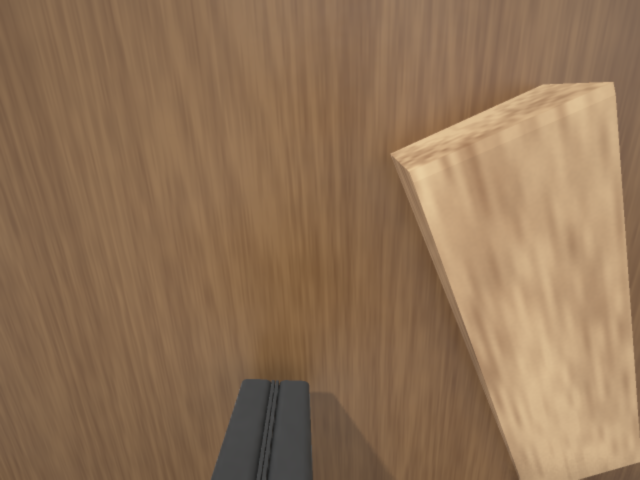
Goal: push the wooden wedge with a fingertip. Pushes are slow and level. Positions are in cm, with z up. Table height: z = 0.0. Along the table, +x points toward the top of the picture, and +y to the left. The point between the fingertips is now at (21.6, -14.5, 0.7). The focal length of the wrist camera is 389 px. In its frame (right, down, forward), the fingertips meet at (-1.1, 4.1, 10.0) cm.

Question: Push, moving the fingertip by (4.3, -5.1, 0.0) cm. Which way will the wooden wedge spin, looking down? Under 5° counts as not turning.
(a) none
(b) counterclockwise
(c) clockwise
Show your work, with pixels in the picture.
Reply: The push goes from (276, 399) to (503, 243).
In the picture, it goes mostly right.
The center of mass is at (530, 295).
The push's line passes above the center of mass.
Pushing right, above the center of mass, turns it clockwise.
Answer: c

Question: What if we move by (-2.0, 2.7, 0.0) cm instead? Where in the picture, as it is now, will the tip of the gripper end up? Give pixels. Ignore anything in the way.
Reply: (181, 456)
